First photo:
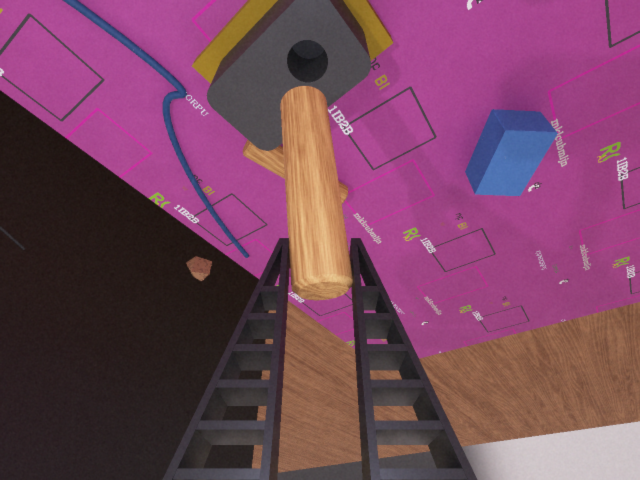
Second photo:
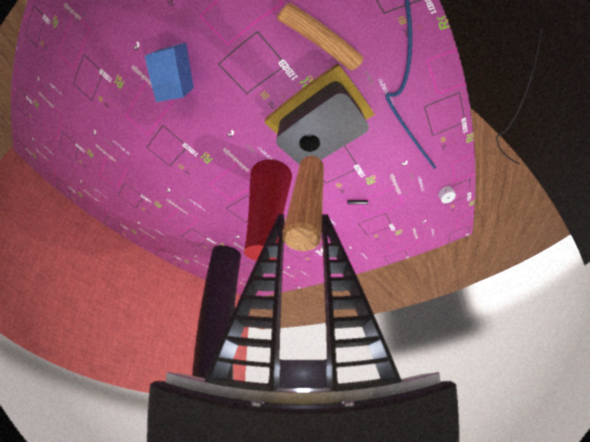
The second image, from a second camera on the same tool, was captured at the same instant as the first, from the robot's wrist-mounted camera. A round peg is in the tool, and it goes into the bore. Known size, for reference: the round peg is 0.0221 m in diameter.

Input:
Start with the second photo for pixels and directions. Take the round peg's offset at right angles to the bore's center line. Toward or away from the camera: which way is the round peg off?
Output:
Toward the camera

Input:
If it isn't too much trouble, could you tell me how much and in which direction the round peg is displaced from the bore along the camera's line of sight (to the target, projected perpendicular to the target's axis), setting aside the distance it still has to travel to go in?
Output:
2.1 mm toward the camera

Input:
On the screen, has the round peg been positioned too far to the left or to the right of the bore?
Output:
It has been positioned too far to the right.

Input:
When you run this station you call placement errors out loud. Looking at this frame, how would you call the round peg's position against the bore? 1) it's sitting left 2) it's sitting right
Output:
2

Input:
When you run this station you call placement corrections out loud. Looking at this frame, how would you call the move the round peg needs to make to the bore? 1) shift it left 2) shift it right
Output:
1

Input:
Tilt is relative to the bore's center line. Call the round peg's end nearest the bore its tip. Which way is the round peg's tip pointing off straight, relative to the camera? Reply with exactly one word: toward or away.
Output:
away

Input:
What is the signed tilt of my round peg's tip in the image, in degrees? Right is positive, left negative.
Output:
5°

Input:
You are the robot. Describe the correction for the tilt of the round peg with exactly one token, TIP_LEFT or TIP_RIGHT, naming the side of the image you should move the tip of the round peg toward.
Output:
TIP_LEFT

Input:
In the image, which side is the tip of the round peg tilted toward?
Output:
Right
